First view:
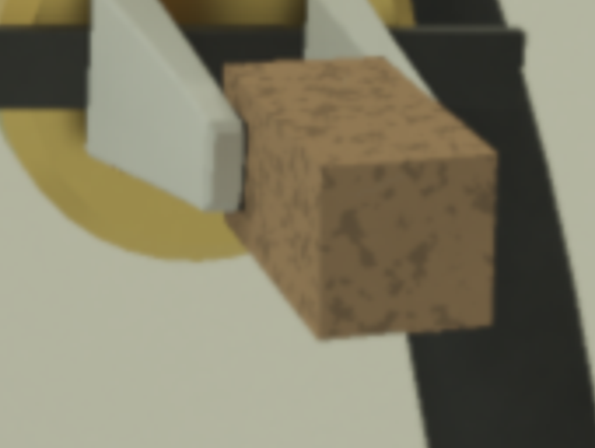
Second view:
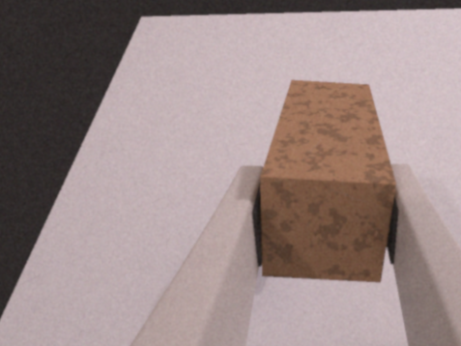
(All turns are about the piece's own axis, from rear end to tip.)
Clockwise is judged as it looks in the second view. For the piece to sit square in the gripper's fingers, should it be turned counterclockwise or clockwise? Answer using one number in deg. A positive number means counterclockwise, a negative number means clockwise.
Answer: 3.7
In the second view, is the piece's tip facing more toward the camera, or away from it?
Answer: Away
